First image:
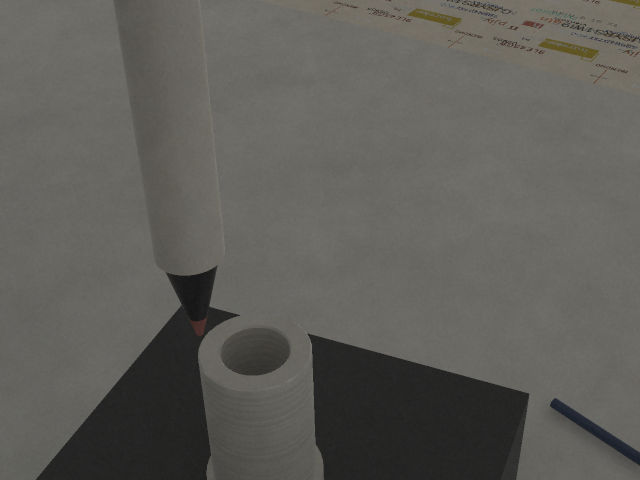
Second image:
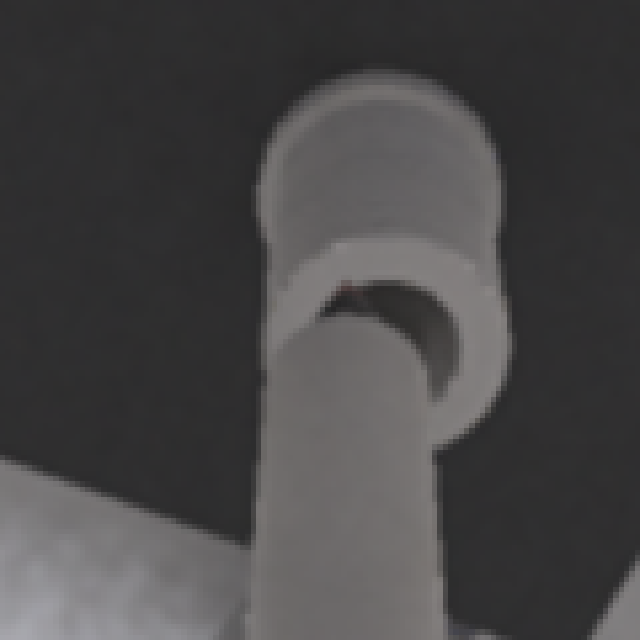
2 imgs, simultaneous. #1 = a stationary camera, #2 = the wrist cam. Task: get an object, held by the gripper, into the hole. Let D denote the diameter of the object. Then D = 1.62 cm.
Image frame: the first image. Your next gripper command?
Shift the object 13.1 mm to the right and 2.7 mm further from the camera. Then guide it straight in.
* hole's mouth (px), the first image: [255, 349]
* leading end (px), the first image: [200, 333]
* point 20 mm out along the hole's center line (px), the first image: [249, 288]
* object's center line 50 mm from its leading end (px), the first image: [177, 157]
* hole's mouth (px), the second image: [385, 351]
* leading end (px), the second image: [346, 287]
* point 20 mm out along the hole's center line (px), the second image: [388, 432]
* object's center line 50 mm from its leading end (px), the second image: [346, 519]
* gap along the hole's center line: 9.8 mm
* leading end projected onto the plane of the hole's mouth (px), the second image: [346, 251]
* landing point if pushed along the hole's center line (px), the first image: [203, 363]
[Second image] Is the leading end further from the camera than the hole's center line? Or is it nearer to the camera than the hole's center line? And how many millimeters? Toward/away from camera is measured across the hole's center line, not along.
nearer, 12.7 mm
